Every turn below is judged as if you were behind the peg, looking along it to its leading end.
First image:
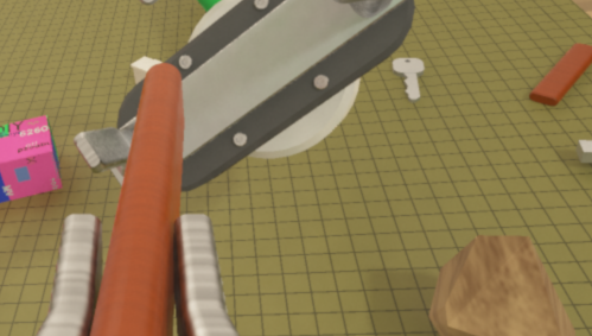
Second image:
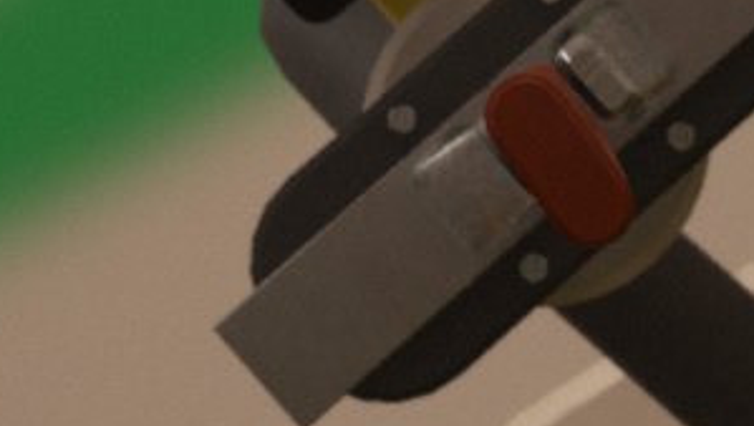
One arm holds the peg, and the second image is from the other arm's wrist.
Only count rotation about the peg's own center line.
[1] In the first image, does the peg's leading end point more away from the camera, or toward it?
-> Away
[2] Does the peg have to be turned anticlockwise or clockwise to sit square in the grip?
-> Clockwise
